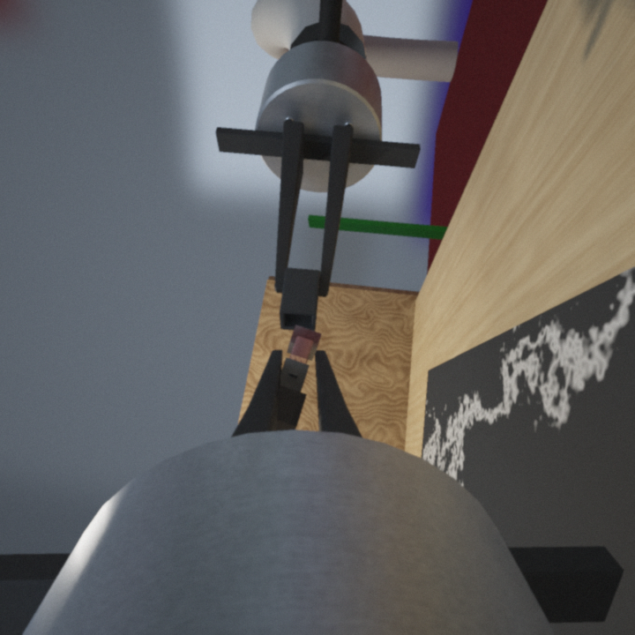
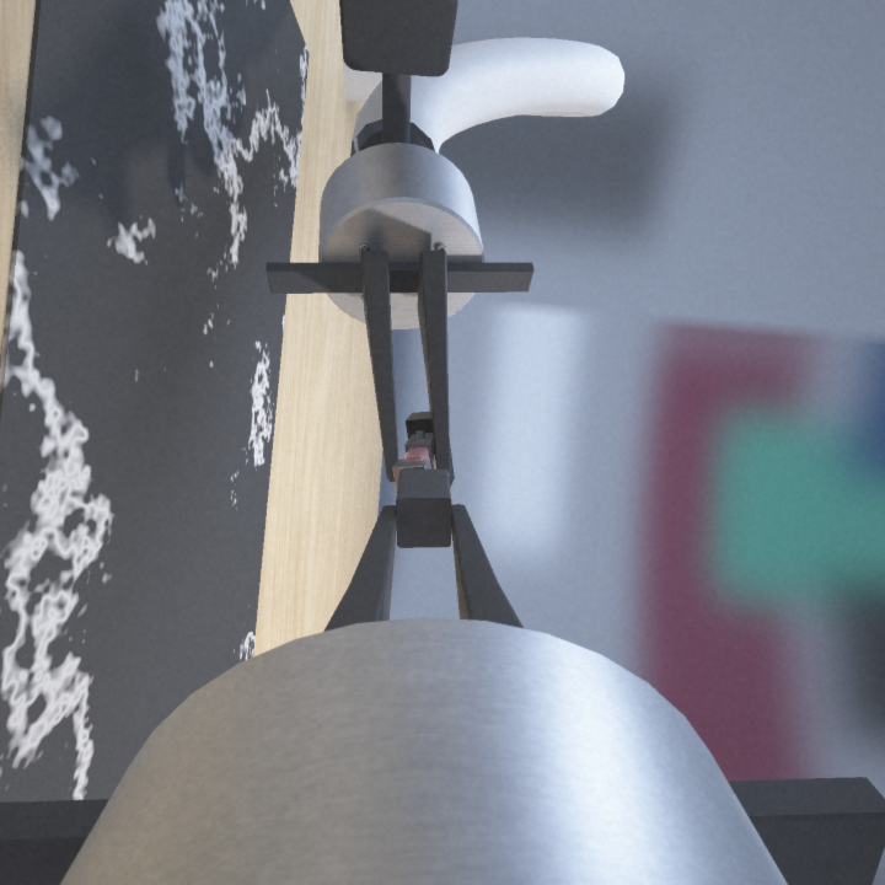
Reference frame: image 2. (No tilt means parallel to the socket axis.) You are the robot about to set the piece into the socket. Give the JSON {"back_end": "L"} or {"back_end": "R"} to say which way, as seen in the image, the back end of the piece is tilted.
{"back_end": "R"}
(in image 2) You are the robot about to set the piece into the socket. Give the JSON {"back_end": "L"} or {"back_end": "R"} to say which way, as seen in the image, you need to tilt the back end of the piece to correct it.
{"back_end": "L"}
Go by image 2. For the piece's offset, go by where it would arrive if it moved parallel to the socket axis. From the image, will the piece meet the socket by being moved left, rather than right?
No
